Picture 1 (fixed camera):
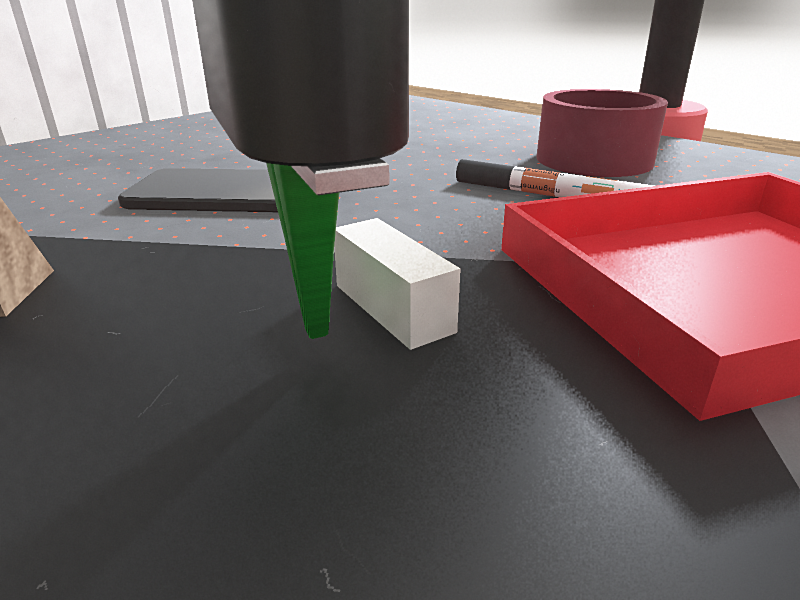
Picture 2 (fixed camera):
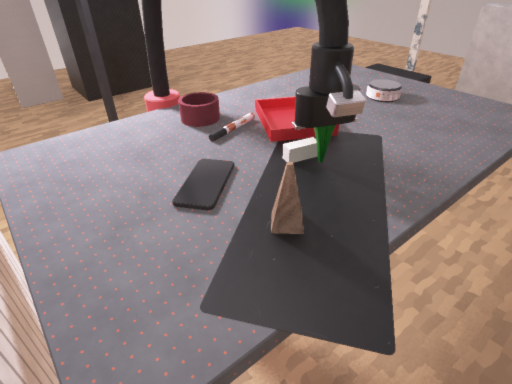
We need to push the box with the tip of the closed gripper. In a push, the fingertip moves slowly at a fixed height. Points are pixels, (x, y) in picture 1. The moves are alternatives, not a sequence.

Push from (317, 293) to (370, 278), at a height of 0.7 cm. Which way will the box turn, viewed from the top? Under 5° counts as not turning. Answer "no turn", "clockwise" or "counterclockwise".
clockwise

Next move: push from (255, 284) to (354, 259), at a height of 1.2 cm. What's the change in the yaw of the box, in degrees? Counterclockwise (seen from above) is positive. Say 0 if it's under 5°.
-18

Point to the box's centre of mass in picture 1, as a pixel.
(392, 278)

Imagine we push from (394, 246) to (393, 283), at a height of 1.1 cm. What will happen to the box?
It slides, and turns counterclockwise by about 15° (seen from above).

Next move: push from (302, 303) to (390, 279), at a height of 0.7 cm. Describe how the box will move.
It slides, and turns clockwise by about 35° (seen from above).

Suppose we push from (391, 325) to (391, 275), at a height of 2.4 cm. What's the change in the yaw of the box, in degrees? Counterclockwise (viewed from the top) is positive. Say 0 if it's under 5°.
13
